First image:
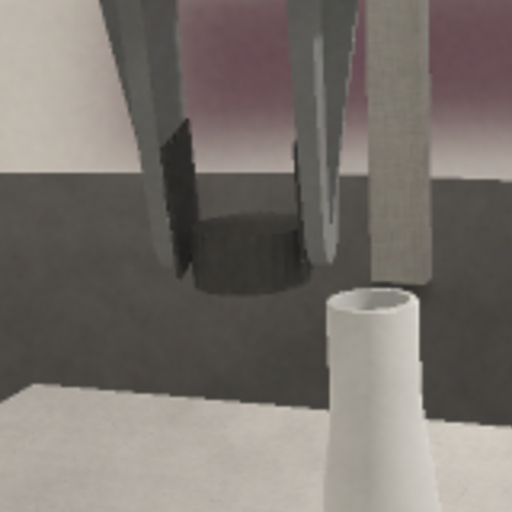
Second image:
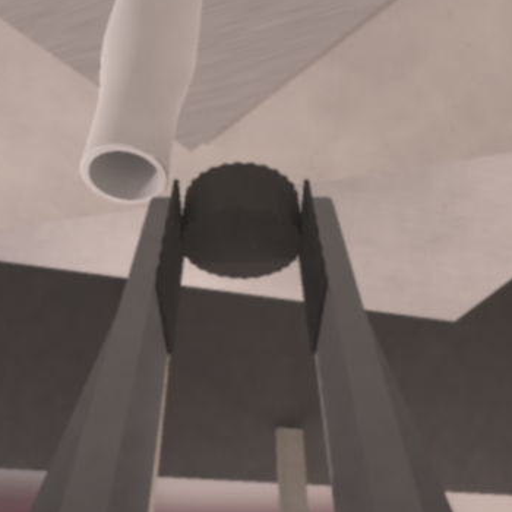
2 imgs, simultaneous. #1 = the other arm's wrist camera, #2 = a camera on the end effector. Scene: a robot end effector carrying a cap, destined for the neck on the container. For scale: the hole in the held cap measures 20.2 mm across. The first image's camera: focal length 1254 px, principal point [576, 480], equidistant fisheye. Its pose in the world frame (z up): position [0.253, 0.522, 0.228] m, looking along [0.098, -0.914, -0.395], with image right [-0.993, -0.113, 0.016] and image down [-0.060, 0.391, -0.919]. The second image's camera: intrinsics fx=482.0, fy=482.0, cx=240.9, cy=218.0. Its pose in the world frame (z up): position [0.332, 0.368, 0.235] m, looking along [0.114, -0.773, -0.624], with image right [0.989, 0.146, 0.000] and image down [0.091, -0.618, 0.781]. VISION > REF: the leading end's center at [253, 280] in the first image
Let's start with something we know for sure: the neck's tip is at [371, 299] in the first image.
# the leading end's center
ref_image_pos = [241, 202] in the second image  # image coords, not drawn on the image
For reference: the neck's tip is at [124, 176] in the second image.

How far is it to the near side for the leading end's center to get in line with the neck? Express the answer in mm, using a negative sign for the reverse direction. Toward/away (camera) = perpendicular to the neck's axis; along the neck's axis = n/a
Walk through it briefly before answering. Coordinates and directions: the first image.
The first image: leading end at [253, 280], neck at [371, 299]
The second image: leading end at [241, 202], neck at [124, 176]
Let g be the gap along the axis, d the offset away from the first image's camera, and s the offset to the right in the first image
s ≈ -23.4 mm
In the first image it looks 5.0 mm out along the axis: 0.97 g + 0.26 d + 0.01 s = 5.0
In the second image it looks 24.9 mm across the axis (right is positive): 0.48 d - 0.88 s = 24.9
Solving: g = 3.0 mm, d = 9.0 mm
Final answer: 9.0
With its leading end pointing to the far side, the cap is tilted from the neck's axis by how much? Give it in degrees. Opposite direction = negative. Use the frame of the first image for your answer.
0
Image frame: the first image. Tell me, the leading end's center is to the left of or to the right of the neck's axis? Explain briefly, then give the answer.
Leading end at [253, 280], neck at [371, 299]
Gap along the axis ≈ 3.1 mm
Pushed straight on, it lands at [254, 295]
Its miss has a component of 117.1 px left
Scale that way ≈ 5.01 px/mm
Offset = 117.1 / 5.01 = 23.4 mm
Final answer: Left
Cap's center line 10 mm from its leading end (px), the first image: [251, 231]
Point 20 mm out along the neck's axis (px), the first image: [368, 199]
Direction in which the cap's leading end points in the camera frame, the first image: [-0.02, 0.92, 0.40]
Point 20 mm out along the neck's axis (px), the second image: [108, 255]
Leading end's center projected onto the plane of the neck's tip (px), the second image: [241, 191]
